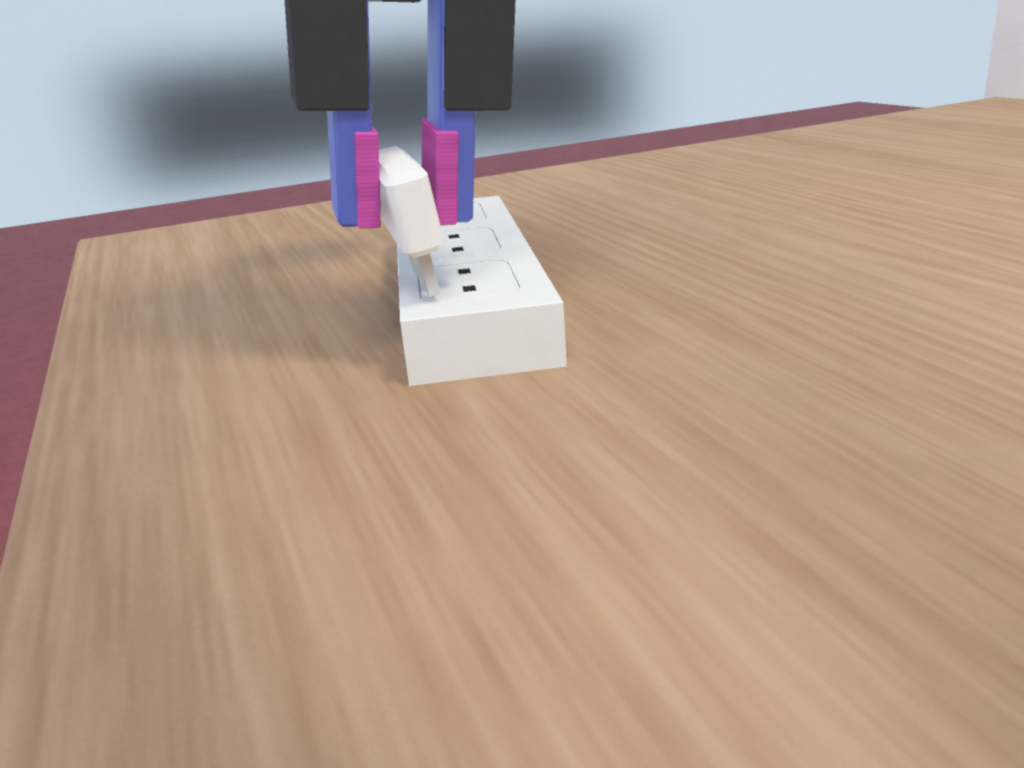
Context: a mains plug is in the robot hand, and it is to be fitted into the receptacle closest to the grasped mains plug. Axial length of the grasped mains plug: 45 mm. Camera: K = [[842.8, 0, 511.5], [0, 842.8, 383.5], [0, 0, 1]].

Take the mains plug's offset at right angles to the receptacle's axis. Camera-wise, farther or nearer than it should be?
Nearer
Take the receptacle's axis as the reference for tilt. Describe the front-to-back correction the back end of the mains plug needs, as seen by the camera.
Leaning away from the camera
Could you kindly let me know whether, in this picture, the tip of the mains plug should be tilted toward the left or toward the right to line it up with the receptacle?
The tip should be tilted toward the left.
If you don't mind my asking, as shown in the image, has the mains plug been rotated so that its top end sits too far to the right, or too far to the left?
Its top end sits 7° too far to the left.
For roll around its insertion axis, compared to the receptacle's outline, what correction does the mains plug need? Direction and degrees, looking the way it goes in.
Clockwise 9°
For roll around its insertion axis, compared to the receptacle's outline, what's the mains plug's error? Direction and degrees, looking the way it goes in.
Counterclockwise 9°
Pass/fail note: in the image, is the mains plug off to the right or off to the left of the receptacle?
Off to the left
